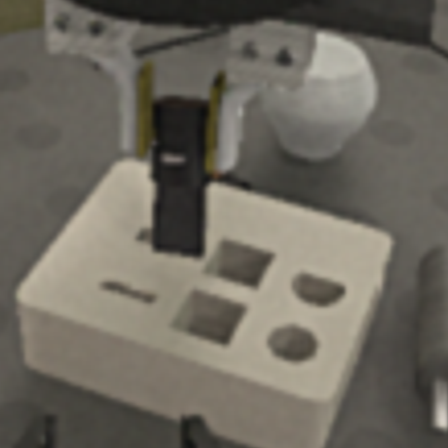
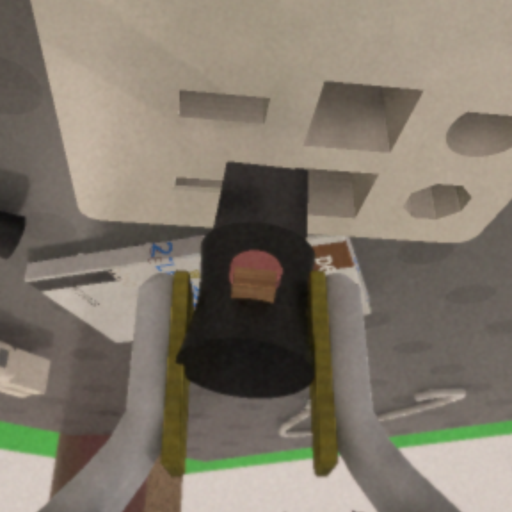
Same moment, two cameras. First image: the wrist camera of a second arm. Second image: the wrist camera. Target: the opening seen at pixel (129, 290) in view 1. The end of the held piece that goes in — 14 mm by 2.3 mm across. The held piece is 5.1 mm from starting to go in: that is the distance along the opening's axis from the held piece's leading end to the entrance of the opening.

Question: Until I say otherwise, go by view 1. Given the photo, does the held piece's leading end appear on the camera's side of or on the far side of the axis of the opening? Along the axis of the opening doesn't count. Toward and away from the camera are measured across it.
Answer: far side

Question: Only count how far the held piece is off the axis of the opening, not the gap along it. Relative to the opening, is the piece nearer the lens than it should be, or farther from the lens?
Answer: Farther

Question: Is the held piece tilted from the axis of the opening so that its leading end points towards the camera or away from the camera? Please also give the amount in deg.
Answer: 18.9 degrees towards

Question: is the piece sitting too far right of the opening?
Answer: yes

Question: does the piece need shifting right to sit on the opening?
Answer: no

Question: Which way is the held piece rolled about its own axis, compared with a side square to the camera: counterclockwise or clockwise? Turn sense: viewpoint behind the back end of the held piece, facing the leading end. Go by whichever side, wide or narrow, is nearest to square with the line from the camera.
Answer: clockwise

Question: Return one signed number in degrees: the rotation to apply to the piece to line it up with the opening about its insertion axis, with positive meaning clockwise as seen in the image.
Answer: 4.0

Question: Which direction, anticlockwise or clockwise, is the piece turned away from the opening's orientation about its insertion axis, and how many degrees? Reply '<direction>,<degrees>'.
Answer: anticlockwise,4.0
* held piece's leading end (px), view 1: [178, 254]
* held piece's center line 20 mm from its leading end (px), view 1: [180, 181]
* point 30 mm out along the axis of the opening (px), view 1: [128, 199]
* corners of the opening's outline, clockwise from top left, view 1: [106, 279], [157, 295], [152, 302], [101, 286]
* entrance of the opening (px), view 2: [213, 186]
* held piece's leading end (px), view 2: [267, 170]
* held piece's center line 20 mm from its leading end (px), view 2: [258, 251]
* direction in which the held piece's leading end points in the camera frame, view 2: [0.09, -0.67, 0.73]
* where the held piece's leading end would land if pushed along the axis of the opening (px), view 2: [266, 147]
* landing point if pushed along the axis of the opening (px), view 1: [178, 268]

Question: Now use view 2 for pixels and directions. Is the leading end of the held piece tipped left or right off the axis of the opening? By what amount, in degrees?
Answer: 5.5 degrees right
